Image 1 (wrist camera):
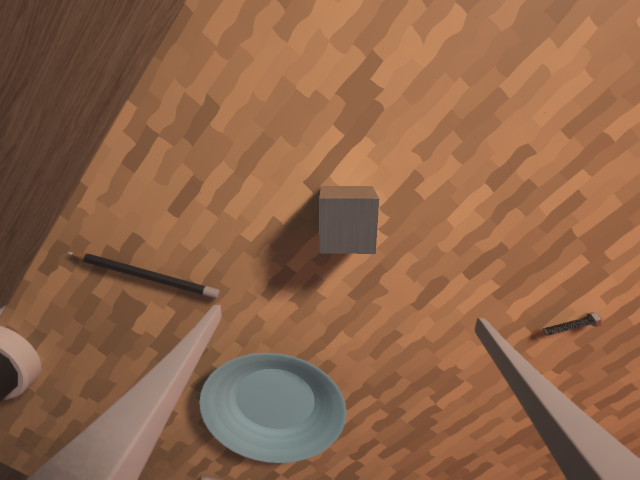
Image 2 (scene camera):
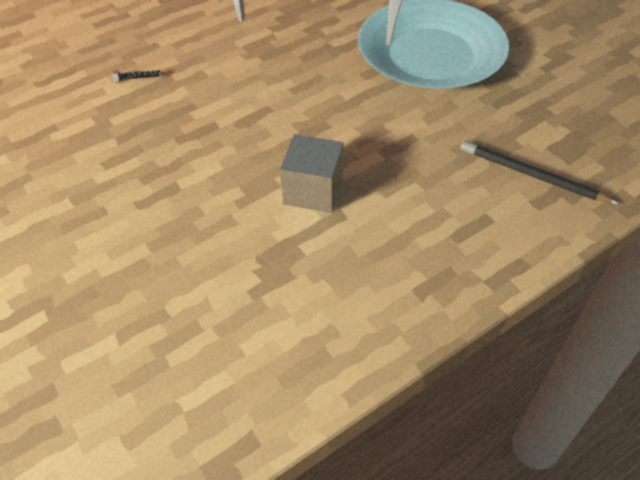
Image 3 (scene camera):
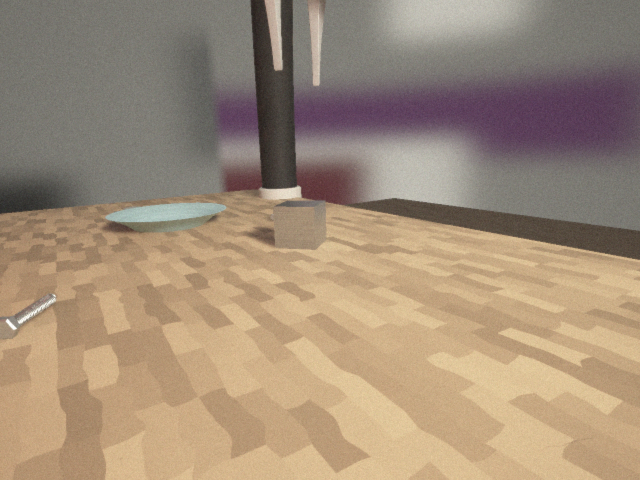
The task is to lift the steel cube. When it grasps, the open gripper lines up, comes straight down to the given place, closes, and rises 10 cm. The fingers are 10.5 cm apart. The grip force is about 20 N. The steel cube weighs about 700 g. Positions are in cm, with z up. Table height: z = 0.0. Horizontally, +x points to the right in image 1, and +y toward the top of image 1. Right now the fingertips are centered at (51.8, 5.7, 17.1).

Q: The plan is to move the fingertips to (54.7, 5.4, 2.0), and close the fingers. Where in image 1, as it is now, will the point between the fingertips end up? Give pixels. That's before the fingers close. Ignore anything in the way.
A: (374, 217)

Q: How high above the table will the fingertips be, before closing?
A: 2.0 cm

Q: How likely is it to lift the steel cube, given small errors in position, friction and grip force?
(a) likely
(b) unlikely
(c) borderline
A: a
